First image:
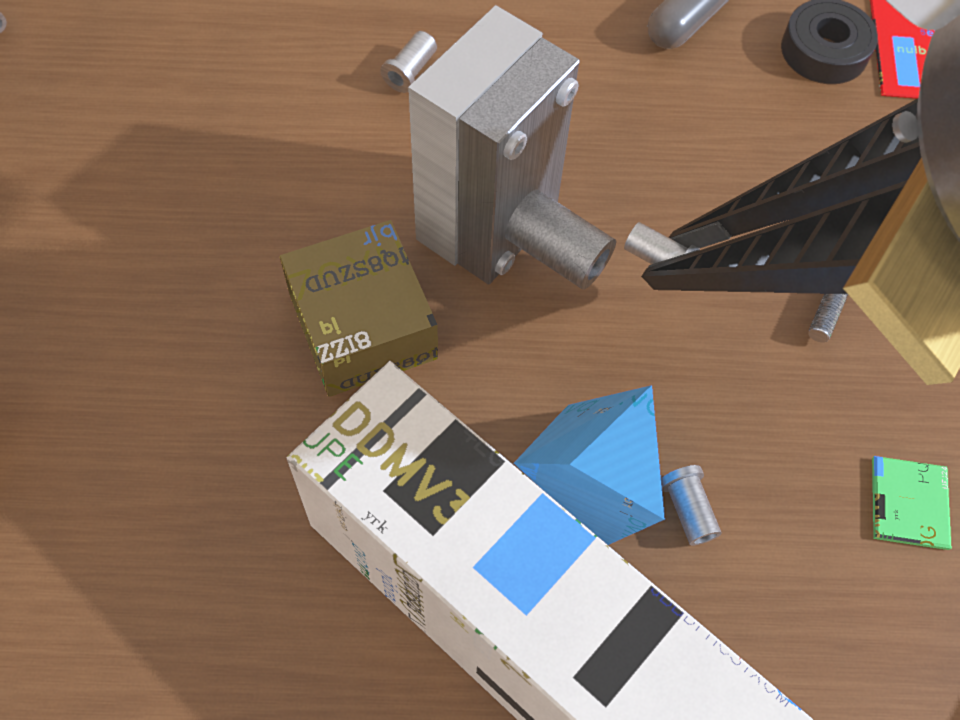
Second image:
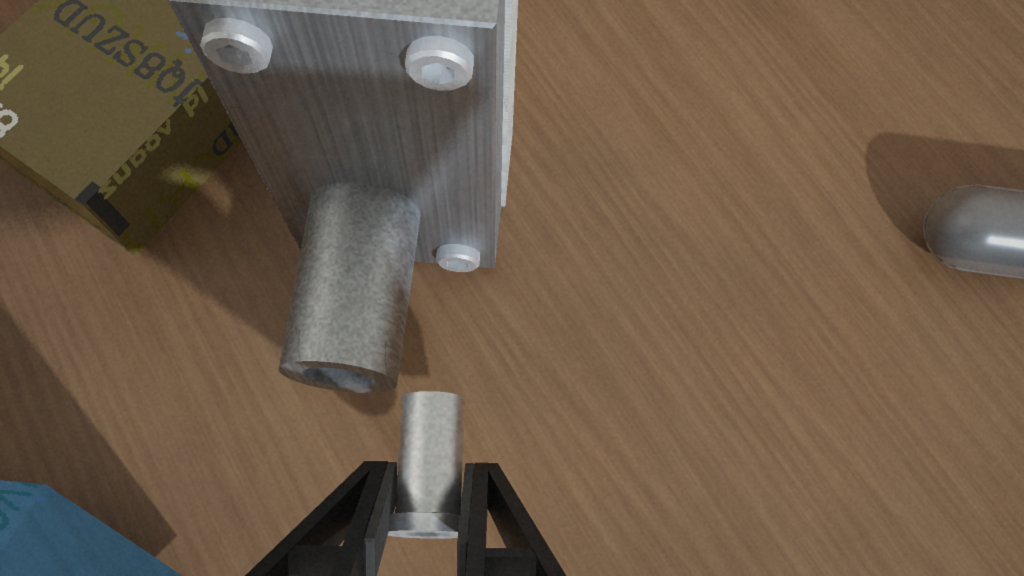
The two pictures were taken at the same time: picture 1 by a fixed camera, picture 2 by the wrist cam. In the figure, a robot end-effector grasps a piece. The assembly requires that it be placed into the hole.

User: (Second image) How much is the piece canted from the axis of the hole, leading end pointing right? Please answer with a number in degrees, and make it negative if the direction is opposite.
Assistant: -4
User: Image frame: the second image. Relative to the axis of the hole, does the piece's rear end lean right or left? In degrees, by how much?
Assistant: right, 4°
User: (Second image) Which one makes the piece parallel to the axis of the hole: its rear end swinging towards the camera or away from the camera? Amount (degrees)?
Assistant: away, 1°
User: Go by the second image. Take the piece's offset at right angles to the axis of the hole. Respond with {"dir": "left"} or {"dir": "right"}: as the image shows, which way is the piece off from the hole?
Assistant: {"dir": "right"}
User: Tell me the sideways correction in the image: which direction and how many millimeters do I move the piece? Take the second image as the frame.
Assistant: Left, 12 mm
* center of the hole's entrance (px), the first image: (598,264)
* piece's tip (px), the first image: (631,235)
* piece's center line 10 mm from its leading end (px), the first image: (665,254)
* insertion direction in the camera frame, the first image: [-0.79, -0.56, 0.27]
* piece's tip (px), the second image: (433,398)
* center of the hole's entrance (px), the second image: (338,377)
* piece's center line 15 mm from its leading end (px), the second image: (427,519)
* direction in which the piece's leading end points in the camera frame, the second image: [0.01, -0.93, 0.36]
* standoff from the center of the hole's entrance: 2 mm
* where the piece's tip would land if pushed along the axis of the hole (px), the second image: (434,386)
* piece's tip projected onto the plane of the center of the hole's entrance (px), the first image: (626,232)
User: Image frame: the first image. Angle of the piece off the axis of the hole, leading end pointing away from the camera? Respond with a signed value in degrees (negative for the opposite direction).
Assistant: -2
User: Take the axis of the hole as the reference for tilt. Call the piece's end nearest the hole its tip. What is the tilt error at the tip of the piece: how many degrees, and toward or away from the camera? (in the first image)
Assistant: 2° toward the camera
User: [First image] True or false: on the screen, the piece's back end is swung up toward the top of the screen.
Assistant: True
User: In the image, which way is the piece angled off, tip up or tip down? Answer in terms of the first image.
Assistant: Tip down
